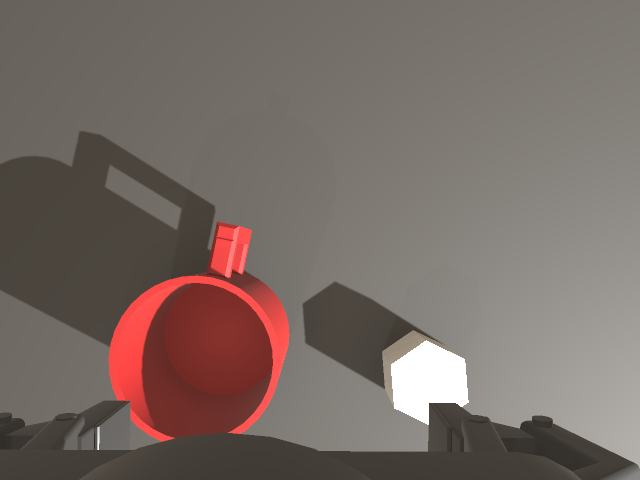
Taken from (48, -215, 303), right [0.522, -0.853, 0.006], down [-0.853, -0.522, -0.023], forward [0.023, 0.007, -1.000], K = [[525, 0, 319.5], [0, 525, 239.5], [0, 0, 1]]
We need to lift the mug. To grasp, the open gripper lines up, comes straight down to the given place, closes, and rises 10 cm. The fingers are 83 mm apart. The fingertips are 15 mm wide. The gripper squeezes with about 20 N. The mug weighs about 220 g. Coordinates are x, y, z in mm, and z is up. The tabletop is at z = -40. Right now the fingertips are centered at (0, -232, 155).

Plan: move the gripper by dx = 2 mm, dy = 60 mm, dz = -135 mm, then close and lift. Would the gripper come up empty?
No.

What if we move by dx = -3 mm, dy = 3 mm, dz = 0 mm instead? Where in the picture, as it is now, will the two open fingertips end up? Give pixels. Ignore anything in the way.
(115, 430) and (413, 432)

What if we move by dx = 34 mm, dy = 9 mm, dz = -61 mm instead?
(211, 291) and (419, 292)

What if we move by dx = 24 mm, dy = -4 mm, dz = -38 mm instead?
(214, 339) and (449, 341)
